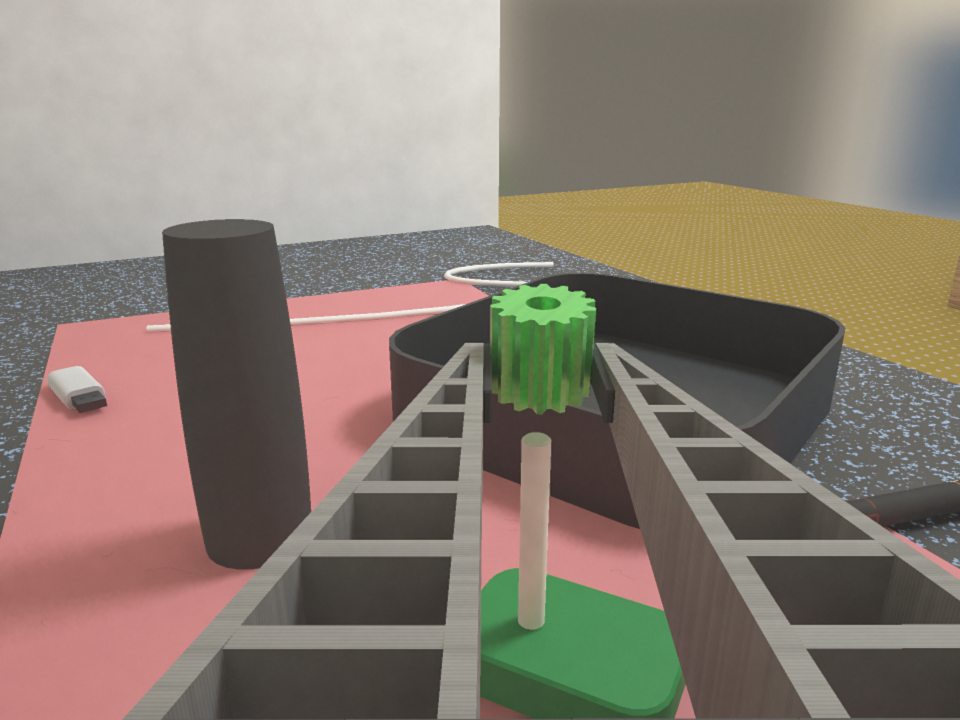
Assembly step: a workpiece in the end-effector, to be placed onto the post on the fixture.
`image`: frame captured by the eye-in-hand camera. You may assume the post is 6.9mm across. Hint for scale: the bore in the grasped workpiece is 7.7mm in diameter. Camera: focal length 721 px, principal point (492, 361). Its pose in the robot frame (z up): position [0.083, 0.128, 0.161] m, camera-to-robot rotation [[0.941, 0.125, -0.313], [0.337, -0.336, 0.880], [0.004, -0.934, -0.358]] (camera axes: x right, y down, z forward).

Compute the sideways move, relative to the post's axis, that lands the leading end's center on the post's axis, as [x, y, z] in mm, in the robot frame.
[0.5, -3.8, 0.0]

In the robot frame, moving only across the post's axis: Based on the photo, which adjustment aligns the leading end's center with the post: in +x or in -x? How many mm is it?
1 mm +x

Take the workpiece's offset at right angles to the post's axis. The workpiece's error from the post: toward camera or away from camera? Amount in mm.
Away from camera, 4 mm.

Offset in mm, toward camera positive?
-4 mm

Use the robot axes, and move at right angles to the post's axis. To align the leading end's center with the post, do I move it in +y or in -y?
-y

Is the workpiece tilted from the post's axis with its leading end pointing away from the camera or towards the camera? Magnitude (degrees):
6° away

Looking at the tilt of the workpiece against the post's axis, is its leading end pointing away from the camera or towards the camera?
Away

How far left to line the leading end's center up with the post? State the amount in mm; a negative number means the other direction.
1
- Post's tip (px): (536, 437)
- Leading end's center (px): (540, 388)
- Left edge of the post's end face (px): (524, 437)
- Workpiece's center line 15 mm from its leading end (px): (542, 329)
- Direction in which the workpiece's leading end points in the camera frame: [0.00, 0.89, 0.46]
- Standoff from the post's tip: 11 mm
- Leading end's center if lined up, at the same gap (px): (537, 394)
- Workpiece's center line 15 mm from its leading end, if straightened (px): (542, 327)
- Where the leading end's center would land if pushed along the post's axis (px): (538, 430)
